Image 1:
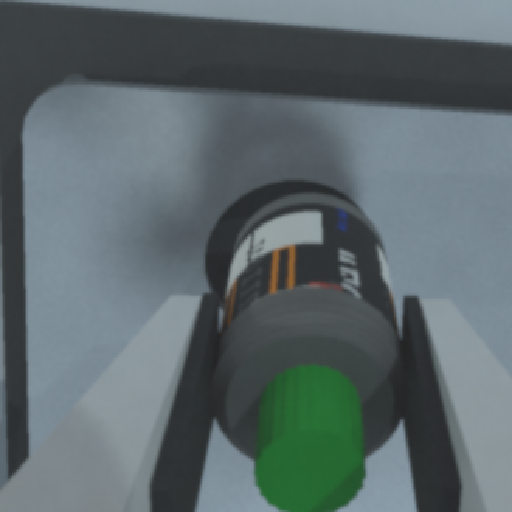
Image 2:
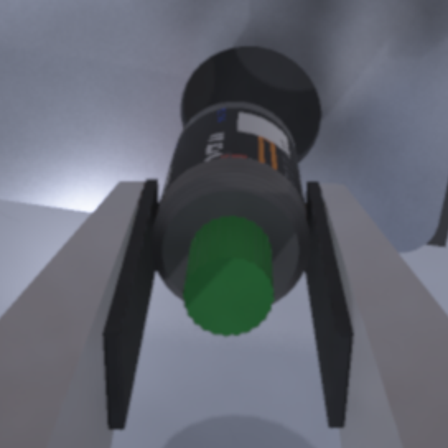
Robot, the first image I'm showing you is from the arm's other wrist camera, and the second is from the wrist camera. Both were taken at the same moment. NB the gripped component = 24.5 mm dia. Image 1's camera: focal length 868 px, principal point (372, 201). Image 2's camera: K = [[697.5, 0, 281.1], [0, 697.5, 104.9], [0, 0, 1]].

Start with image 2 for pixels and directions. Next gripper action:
Tilt the gripped component's tail end 5.2 deg left and 4.4 deg away from the camera, pivoting on its leading end. Shift the gripped component 0.0056 m toward the camera. Then slide it straight in.
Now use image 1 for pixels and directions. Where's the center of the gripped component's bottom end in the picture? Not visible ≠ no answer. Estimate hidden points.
(309, 257)
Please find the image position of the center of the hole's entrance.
(292, 261)
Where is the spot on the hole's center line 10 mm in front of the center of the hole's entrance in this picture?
(298, 287)
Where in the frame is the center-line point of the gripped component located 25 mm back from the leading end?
(310, 341)
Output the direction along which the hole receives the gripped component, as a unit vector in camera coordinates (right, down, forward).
[-0.17, -0.36, 0.92]
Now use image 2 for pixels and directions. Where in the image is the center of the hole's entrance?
(250, 114)
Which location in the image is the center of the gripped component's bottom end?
(235, 156)
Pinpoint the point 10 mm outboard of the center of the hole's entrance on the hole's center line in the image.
(245, 132)
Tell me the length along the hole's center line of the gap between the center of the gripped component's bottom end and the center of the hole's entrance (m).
0.0100
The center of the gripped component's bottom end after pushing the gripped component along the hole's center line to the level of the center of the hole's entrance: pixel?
(241, 137)
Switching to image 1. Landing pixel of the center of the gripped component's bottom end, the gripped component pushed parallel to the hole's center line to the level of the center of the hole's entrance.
(303, 233)
